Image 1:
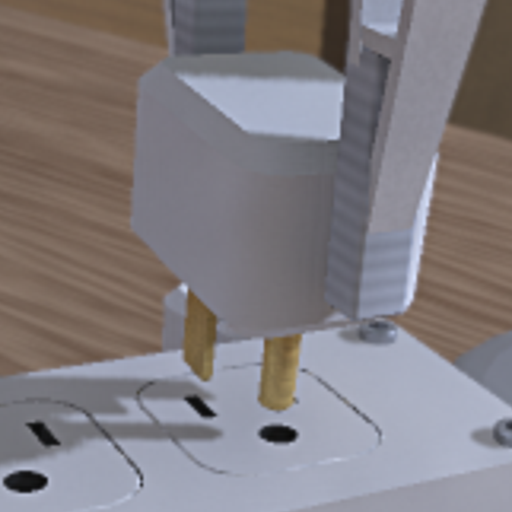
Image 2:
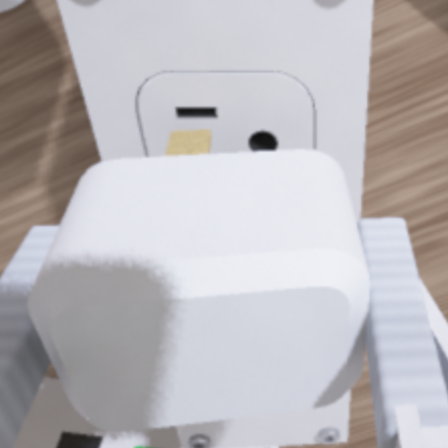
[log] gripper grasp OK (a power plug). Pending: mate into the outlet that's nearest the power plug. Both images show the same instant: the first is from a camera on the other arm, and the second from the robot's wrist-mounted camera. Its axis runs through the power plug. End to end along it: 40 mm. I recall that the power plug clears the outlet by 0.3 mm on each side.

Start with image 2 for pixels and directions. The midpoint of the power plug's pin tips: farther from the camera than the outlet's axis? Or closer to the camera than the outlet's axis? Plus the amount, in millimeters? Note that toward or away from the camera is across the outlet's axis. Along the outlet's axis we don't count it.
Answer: 0.8 mm farther

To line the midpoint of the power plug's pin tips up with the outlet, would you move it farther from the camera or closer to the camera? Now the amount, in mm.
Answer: 0.8 mm closer

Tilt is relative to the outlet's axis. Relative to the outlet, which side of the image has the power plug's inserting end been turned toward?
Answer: Left

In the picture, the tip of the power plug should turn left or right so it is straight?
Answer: right

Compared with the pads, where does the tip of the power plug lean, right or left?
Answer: Left

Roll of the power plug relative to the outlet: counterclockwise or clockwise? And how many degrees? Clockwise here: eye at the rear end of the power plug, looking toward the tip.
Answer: 0.0 deg
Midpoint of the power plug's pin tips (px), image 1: [255, 382]
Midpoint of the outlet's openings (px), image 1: [258, 415]
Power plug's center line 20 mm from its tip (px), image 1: [270, 248]
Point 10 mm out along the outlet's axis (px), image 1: [262, 349]
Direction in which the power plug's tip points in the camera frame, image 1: [-0.14, 0.84, 0.53]
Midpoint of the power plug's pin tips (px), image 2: [227, 163]
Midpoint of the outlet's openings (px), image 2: [230, 143]
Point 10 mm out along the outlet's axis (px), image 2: [223, 175]
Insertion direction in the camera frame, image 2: [-0.08, -0.57, 0.82]
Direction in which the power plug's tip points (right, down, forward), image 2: [-0.15, -0.57, 0.81]
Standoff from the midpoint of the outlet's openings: 5.1 mm
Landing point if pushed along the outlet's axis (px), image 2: [230, 147]
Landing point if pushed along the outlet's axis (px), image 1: [252, 416]
